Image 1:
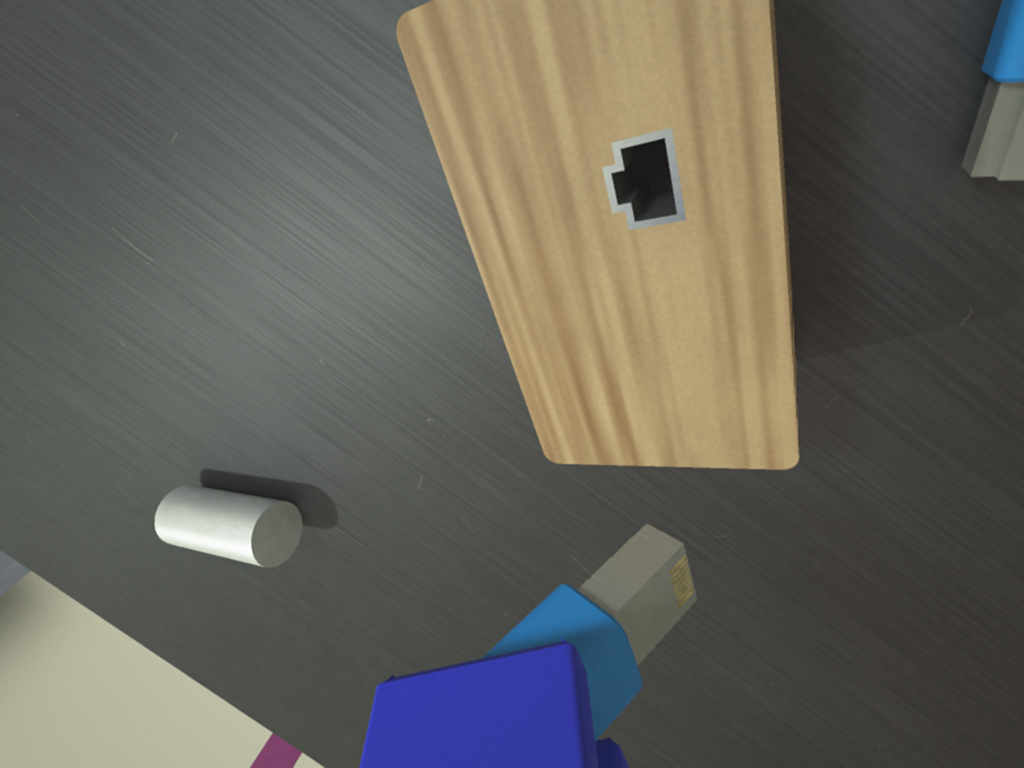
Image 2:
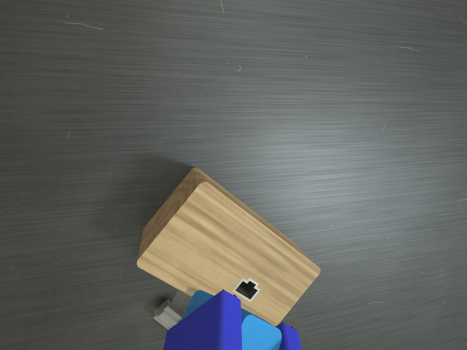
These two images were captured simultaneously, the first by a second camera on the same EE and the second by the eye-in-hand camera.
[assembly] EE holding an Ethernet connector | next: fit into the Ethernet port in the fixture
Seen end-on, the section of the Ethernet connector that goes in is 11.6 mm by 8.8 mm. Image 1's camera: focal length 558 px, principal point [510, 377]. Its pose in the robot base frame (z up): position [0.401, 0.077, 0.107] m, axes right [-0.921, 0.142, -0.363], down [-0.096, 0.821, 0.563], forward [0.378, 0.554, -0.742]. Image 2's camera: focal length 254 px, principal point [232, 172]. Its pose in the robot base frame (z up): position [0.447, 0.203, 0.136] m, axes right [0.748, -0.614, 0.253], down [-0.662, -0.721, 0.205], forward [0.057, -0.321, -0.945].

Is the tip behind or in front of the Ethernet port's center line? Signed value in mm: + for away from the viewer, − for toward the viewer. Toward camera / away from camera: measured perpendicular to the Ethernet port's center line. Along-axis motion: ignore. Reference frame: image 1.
+40.7

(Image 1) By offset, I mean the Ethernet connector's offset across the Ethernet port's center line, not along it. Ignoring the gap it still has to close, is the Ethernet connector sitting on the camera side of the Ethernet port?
No

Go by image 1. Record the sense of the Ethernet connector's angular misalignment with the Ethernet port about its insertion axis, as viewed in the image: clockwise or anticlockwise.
anticlockwise

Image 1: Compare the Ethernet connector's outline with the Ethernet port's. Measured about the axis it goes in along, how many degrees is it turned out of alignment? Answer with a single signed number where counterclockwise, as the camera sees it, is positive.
+2 degrees

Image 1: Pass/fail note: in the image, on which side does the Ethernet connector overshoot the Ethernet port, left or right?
Right

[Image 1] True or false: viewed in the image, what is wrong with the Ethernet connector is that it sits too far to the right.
True

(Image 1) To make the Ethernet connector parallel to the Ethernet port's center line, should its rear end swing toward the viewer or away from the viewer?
Toward

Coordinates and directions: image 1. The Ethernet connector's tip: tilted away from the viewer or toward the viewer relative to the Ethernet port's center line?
Toward

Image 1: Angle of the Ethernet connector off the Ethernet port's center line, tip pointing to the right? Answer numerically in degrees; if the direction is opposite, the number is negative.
+27

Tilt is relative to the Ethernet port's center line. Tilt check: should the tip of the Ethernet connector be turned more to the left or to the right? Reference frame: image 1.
left
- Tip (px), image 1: [672, 560]
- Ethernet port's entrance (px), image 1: [649, 182]
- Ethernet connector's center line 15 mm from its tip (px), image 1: [603, 632]
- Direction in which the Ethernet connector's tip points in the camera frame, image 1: [0.75, -0.51, 0.43]
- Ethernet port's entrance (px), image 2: [246, 290]
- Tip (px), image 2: [186, 304]
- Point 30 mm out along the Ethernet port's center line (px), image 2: [266, 333]
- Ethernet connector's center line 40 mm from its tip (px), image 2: [251, 343]
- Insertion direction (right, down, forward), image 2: [-0.25, -0.20, 0.95]
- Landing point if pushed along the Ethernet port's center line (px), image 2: [180, 253]
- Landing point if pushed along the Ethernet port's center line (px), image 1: [700, 409]
